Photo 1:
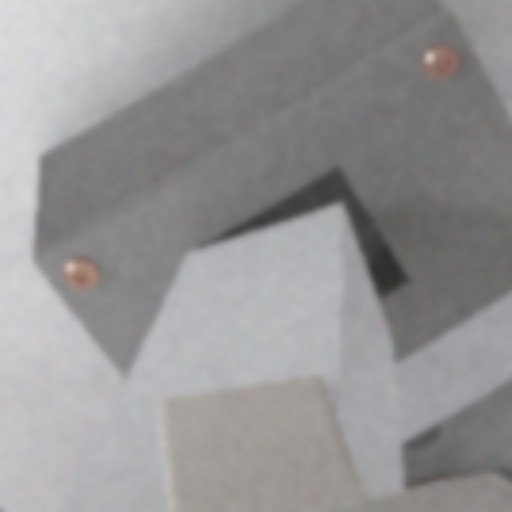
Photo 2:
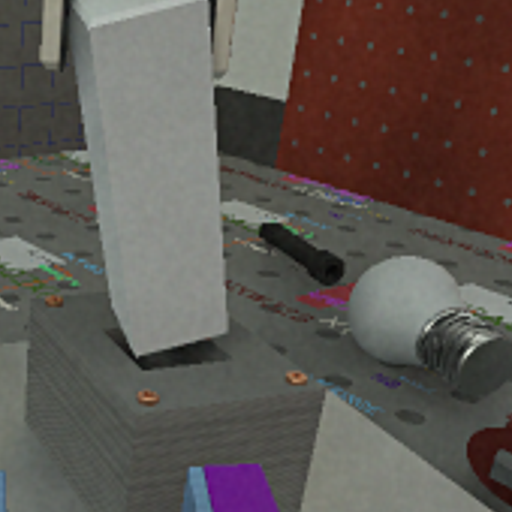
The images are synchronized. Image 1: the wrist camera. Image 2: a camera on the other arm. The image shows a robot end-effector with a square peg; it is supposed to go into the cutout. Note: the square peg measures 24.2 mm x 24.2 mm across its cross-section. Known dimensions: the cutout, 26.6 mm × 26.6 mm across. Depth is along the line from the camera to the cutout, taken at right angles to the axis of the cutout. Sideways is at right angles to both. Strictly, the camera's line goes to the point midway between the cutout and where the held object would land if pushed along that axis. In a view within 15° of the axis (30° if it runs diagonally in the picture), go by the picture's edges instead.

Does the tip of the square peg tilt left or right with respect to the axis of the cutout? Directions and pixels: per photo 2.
right
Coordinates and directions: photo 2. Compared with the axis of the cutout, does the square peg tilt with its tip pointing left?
no
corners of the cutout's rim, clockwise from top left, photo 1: [187, 253], [338, 165], [410, 281], [267, 363]
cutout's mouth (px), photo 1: [302, 269]
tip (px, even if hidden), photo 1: [290, 295]
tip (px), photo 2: [168, 322]
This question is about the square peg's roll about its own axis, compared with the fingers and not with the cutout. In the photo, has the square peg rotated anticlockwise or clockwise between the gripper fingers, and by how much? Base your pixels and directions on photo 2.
It has rotated 15° anticlockwise between the fingers.
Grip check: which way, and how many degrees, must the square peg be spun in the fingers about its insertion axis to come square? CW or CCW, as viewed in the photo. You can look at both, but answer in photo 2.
CW 15°
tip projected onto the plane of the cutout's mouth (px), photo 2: [164, 349]
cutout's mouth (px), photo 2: [166, 344]
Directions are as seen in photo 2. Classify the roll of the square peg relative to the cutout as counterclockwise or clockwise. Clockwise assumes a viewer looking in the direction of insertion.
clockwise
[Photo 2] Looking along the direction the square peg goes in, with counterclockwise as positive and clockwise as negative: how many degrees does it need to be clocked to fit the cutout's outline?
10°
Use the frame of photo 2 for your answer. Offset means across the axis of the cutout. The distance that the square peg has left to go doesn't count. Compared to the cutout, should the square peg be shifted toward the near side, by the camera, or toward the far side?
Toward the far side, 3.4 mm.
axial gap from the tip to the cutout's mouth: 7.8 mm
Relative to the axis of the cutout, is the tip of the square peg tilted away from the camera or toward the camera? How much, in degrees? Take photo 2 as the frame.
away, 14 deg
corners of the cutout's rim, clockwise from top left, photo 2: [101, 330], [186, 321], [234, 359], [142, 370]
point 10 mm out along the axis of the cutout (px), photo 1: [316, 301]
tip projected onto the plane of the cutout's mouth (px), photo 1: [281, 270]
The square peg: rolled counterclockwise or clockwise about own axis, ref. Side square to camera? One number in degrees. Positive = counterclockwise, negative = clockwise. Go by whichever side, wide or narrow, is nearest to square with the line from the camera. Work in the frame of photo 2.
13
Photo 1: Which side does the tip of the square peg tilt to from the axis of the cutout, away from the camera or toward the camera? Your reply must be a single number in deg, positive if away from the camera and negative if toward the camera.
15
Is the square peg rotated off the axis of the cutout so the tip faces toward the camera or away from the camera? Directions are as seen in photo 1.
away
